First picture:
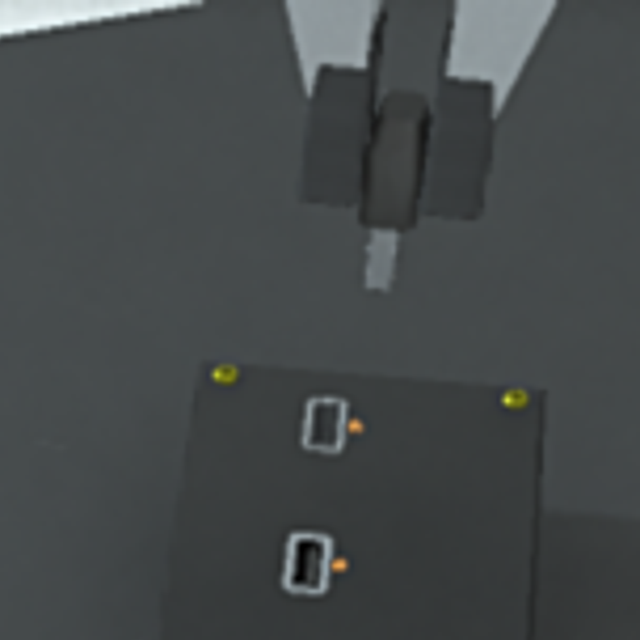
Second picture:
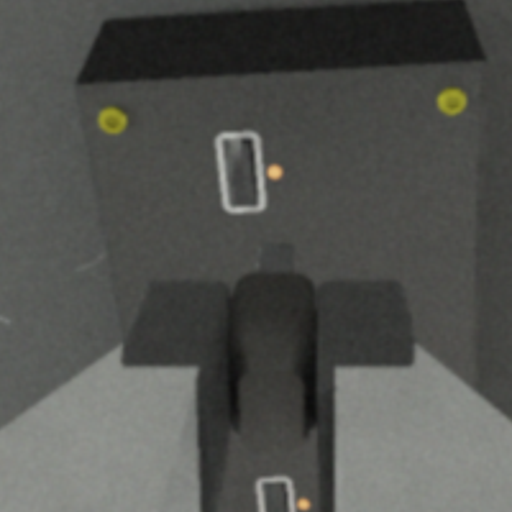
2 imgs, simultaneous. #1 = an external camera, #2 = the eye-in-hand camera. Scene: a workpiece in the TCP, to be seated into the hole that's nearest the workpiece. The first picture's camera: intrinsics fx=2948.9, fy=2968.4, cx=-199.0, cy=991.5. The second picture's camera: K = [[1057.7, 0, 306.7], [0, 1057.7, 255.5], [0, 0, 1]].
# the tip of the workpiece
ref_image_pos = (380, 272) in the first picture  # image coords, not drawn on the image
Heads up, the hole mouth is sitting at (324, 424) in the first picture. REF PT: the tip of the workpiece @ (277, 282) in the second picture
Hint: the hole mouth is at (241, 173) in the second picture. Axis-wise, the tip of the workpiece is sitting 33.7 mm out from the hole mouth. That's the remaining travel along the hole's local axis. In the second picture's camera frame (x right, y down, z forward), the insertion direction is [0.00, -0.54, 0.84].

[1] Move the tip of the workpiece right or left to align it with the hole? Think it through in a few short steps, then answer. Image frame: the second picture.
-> Tip at (277, 282), hole at (241, 173)
Gap along the axis ≈ 33.7 mm
Pushed straight in, it lands at (281, 166)
Its miss has a component of 39.9 px right
Scale that way ≈ 6.2 px/mm
Offset = 39.9 / 6.2 = 6.4 mm
Answer: Left
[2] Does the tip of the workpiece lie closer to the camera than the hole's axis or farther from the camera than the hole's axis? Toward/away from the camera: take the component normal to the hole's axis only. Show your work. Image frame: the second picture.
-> The second picture: tip at (277, 282), hole at (241, 173)
The first picture: tip at (380, 272), hole at (324, 424)
Let g be the gap along the axis, d the offset away from the second picture's camera, and s the offset to the right in the second picture
s ≈ 6.4 mm
In the second picture it looks 14.1 mm out along the axis: 0.47 g + 0.88 d - 0.03 s = 14.1
In the first picture it looks 26.4 mm out along the axis: 0.77 g - 0.63 d - 0.1 s = 26.4
Solving: g = 33.7 mm, d = -1.7 mm
Answer: Closer
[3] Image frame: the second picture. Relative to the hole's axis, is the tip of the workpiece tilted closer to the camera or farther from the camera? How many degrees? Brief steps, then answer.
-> If it were straight, the workpiece would be seen about 34° from end-on
It's seen about 27° from end-on
Its rear end leans 34 - 27 = 7° closer to the camera, so its tip points farther from the camera
Answer: Farther, 7 degrees
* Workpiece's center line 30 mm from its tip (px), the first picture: (403, 111)
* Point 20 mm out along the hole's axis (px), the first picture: (334, 336)
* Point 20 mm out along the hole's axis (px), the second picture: (234, 237)
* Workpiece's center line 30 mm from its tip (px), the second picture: (272, 407)
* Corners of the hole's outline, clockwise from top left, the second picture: (220, 138), (254, 136), (260, 206), (228, 208)
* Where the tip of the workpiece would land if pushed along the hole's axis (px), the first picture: (361, 424)
